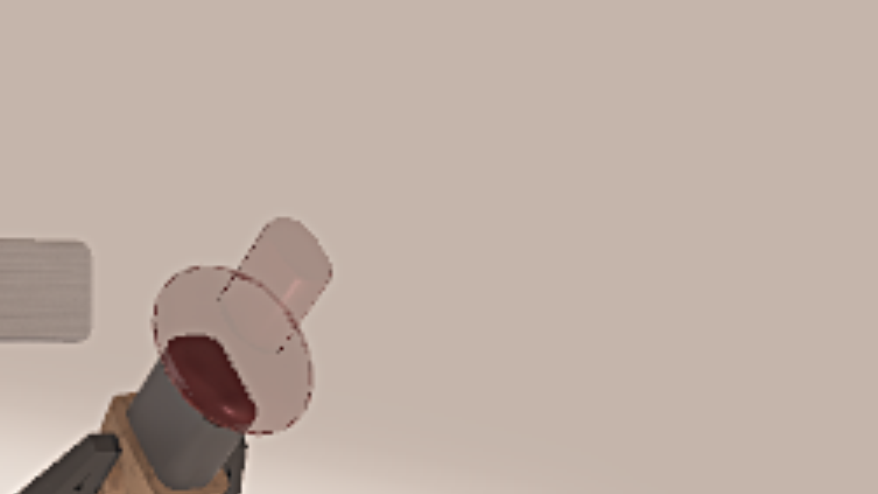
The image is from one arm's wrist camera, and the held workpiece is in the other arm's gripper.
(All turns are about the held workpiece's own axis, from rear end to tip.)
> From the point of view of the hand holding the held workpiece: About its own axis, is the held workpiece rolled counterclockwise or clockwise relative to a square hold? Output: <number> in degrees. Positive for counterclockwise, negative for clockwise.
-8
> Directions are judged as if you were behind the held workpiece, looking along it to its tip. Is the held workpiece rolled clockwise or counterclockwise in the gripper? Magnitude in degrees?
Clockwise, 8 deg
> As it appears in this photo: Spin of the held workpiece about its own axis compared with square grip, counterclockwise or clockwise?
Counterclockwise
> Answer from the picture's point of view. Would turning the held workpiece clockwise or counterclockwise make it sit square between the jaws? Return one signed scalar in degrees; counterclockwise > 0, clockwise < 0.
-8
